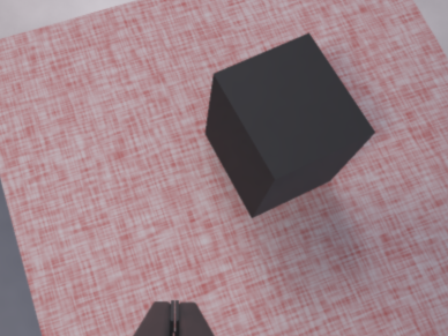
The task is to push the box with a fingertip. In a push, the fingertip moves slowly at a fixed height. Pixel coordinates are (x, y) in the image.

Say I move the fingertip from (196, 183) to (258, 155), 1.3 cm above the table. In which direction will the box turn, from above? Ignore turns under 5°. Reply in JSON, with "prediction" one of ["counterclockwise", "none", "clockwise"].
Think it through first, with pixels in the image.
In the image, it goes mostly right.
The center of mass is at (278, 133). Projected to the push's height, it's at (269, 150).
The push's line passes through the center of mass.
Pushing right, through the center of mass, slides it with almost no turn.
Answer: {"prediction": "none"}
